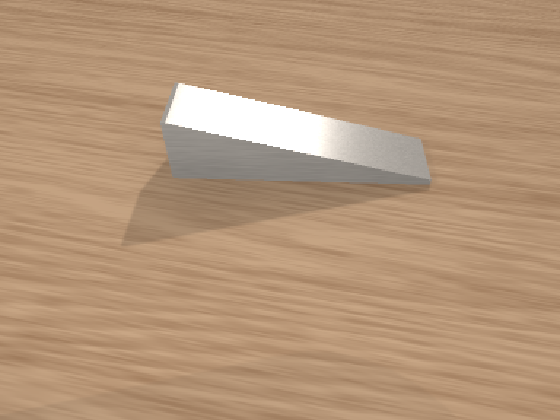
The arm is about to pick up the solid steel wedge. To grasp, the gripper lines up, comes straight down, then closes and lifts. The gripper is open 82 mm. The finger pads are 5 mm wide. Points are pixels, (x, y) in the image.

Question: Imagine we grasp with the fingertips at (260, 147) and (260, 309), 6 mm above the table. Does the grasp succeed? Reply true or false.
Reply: false
